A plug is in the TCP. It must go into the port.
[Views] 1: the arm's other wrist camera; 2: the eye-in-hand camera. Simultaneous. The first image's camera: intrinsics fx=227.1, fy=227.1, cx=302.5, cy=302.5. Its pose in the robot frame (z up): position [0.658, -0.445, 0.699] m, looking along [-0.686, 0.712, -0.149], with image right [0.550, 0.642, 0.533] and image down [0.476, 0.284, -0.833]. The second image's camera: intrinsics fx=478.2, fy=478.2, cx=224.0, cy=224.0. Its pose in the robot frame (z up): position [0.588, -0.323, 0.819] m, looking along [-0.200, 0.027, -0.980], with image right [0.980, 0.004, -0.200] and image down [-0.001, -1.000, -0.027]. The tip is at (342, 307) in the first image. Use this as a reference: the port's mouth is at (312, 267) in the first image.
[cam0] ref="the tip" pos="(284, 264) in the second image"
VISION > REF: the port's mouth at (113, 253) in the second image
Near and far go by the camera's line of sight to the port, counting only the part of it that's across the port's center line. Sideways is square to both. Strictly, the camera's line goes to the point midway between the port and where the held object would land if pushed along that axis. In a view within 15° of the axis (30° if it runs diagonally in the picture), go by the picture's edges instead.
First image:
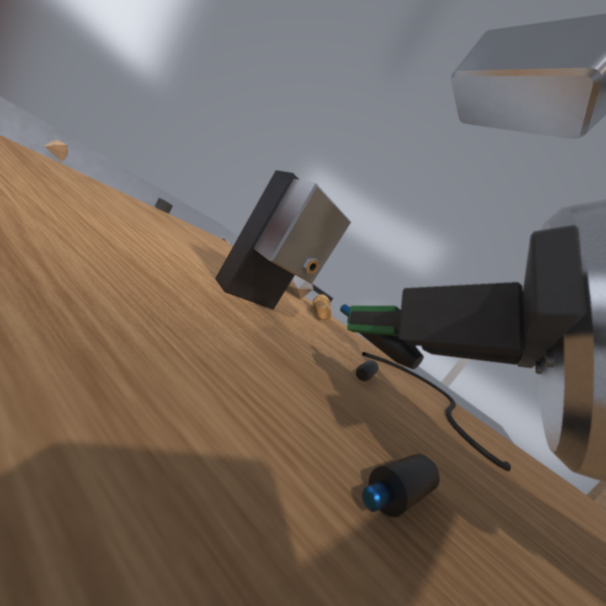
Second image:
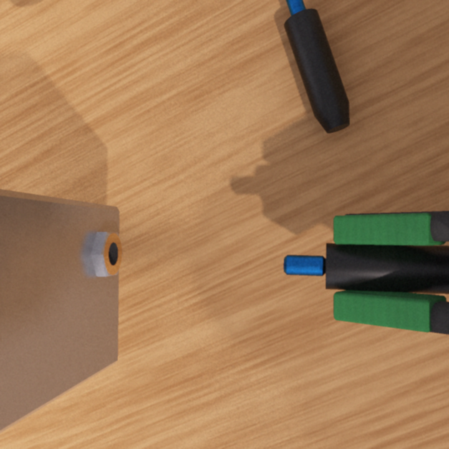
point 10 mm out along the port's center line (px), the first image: (320, 272)
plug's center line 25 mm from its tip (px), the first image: (373, 330)
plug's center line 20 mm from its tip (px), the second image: (360, 267)
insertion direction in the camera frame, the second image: [-0.98, 0.00, 0.20]
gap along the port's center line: 44.4 mm
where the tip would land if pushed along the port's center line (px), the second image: (129, 262)
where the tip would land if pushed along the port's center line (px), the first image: (302, 278)
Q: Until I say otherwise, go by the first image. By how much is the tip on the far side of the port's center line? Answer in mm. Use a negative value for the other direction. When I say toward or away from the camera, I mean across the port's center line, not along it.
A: -2.4
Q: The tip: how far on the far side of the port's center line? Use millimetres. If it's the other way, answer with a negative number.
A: -2.4
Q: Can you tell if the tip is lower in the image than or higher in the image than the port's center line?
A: lower
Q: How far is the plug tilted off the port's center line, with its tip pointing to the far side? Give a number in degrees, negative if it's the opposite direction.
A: 1
